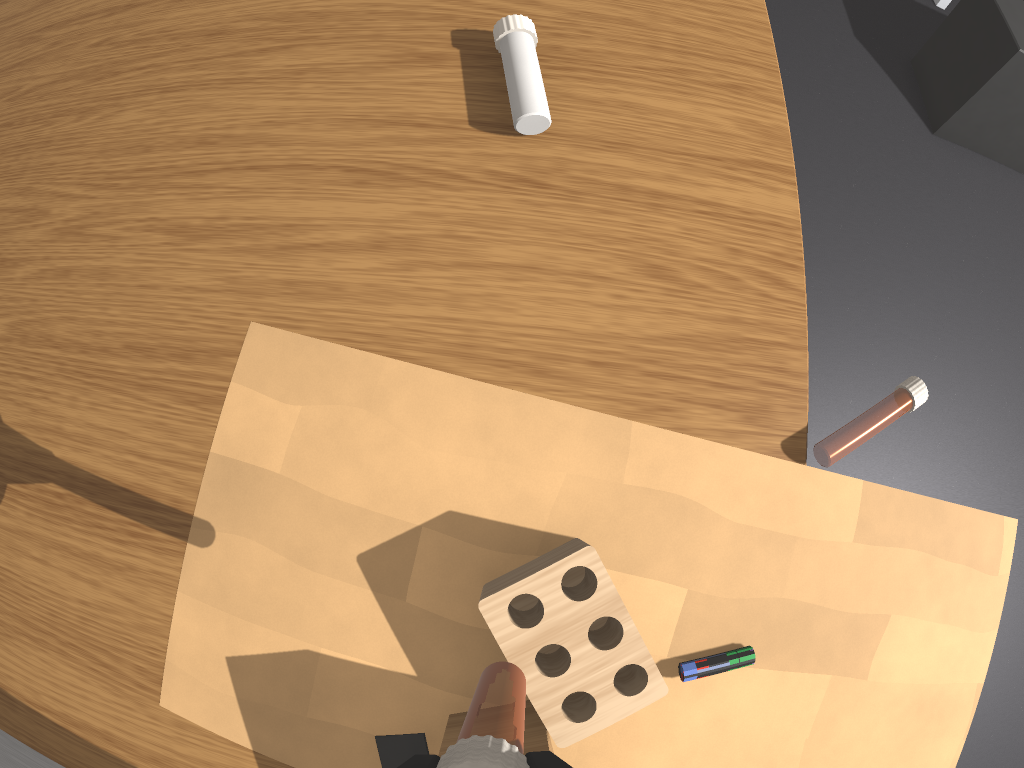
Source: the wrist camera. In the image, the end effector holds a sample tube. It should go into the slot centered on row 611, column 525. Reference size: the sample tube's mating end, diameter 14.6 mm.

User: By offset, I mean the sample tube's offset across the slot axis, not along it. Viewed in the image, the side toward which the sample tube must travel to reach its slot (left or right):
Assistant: Right
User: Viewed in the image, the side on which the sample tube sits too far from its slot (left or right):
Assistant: Left
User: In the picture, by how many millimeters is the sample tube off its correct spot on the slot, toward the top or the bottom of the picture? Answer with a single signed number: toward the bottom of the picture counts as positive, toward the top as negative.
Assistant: +10 mm
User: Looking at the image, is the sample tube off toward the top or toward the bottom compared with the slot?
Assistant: It's off toward the bottom of the image.
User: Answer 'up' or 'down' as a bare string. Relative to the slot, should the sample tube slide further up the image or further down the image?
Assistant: up
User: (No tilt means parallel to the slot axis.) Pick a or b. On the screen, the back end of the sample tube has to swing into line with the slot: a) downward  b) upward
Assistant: a
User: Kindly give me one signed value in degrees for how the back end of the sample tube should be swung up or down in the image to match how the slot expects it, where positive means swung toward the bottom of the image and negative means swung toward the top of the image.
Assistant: +3°
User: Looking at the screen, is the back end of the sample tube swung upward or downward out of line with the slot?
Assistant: upward
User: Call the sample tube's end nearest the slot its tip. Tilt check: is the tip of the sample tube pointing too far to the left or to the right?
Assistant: right
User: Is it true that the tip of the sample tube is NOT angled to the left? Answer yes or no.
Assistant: yes
